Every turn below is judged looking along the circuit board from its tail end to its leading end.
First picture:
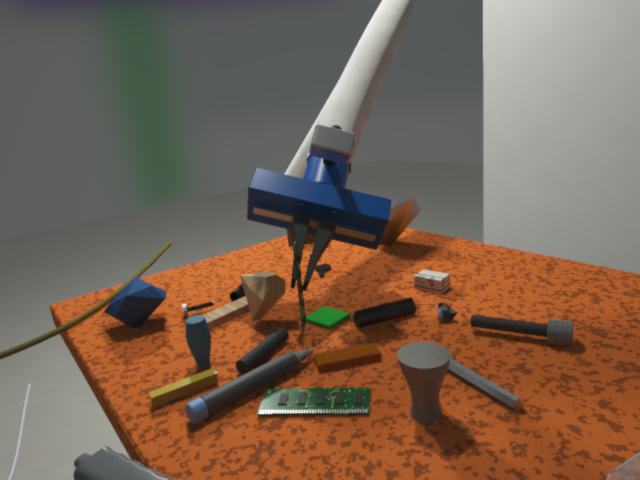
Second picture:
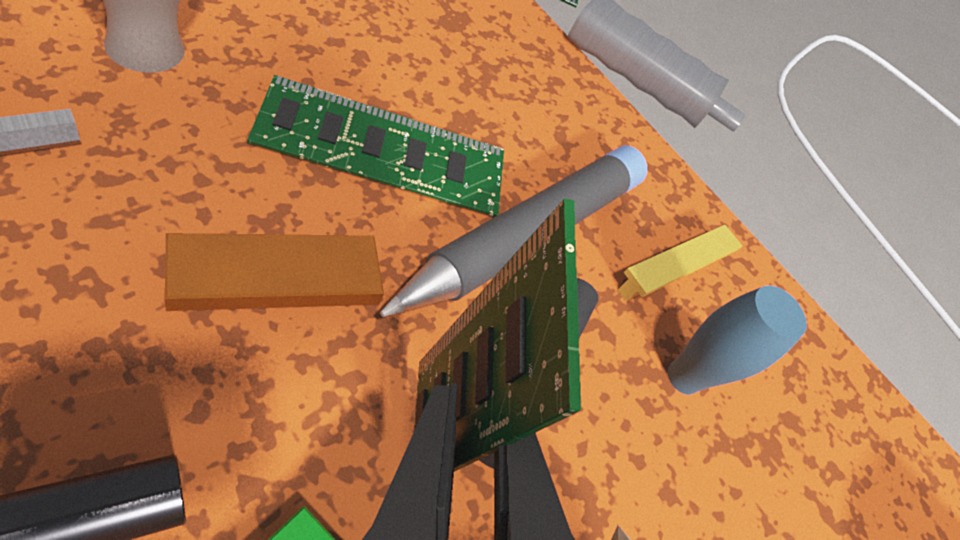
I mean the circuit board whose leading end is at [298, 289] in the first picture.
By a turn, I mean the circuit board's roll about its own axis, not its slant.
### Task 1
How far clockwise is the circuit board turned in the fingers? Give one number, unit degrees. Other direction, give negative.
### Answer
19

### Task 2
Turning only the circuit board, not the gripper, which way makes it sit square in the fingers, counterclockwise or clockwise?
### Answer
Counterclockwise
